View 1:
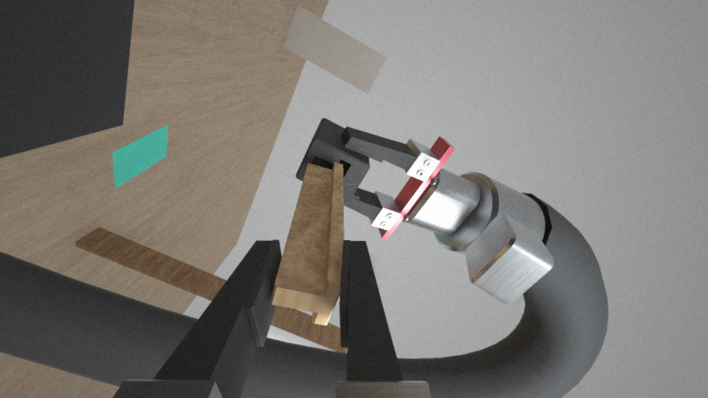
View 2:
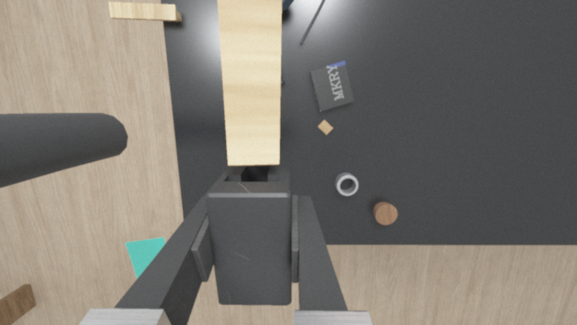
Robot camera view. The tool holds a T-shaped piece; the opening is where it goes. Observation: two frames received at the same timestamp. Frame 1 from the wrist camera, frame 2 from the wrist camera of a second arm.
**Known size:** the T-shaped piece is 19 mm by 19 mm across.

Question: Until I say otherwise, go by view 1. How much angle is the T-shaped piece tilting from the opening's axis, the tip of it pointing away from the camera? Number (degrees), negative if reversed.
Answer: +1

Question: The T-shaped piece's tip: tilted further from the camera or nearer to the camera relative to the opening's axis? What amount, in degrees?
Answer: Further, 1 deg

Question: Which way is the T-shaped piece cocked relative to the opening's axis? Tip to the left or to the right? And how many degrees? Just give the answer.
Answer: Left, 3 deg

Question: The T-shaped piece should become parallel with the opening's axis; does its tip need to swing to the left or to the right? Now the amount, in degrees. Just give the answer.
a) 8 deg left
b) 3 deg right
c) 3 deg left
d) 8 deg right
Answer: b

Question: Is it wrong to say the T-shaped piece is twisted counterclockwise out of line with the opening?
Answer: No
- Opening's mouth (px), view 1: [327, 171]
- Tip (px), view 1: [322, 174]
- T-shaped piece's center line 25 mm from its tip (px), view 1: [319, 194]
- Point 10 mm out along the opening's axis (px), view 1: [326, 178]
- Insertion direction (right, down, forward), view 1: [0.01, -0.50, 0.87]
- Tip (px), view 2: [253, 158]
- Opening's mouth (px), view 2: [255, 172]
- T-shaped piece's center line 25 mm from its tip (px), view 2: [252, 95]
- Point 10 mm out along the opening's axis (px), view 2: [254, 148]
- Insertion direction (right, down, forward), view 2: [0.01, 0.95, 0.30]
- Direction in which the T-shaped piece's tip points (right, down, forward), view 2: [-0.03, 0.94, 0.34]
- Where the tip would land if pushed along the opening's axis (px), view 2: [254, 170]
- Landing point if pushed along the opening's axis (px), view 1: [323, 170]

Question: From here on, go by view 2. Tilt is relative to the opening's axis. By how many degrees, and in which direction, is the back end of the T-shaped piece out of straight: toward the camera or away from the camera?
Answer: 3°, toward the camera

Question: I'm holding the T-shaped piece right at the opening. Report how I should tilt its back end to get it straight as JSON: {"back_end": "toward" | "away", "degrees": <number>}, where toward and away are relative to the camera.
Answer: {"back_end": "away", "degrees": 3}

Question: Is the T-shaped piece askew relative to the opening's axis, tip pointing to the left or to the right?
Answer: Left

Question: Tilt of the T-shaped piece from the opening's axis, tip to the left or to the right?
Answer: Left
